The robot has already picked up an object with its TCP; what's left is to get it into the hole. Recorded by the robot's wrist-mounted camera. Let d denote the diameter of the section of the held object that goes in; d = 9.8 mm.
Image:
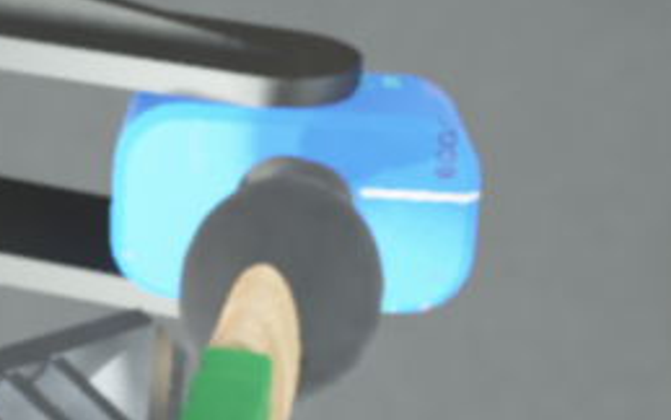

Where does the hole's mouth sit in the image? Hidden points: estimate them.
(284, 202)
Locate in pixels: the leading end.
(308, 202)
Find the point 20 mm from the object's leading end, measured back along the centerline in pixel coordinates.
(278, 295)
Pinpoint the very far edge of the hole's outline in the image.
(287, 249)
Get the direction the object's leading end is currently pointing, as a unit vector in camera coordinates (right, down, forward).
[0.18, -0.21, 0.96]
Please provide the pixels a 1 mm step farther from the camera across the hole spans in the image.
8.6
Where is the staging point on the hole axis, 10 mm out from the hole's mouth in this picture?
(286, 241)
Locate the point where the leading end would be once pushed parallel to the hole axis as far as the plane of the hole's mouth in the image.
(306, 173)
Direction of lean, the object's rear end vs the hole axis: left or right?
left
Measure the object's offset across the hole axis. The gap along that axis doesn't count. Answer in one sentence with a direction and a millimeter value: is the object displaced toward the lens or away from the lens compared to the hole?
It is displaced 3.2 mm toward the lens.
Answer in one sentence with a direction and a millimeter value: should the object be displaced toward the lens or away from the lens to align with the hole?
It should be displaced 3.2 mm away from the lens.
